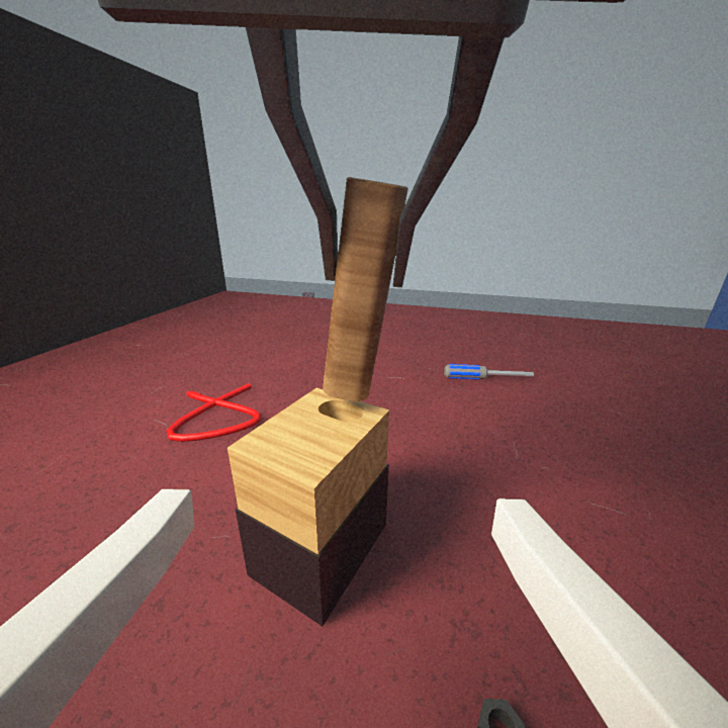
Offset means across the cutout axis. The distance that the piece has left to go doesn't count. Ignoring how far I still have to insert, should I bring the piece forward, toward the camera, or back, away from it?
I should bring it forward.
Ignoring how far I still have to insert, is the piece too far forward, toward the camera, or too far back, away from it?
It's too far back.
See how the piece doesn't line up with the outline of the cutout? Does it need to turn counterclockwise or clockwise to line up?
clockwise
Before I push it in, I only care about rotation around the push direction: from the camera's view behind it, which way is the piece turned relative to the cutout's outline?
Counterclockwise
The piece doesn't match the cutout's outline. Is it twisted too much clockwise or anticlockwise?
anticlockwise
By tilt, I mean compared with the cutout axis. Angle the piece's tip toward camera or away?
toward
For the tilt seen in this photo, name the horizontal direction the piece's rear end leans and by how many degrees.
Right, 8°
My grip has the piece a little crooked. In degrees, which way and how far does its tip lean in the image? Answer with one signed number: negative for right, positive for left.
8°
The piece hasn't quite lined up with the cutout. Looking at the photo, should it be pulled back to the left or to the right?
It should be pulled back to the left.
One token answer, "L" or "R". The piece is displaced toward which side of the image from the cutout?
R
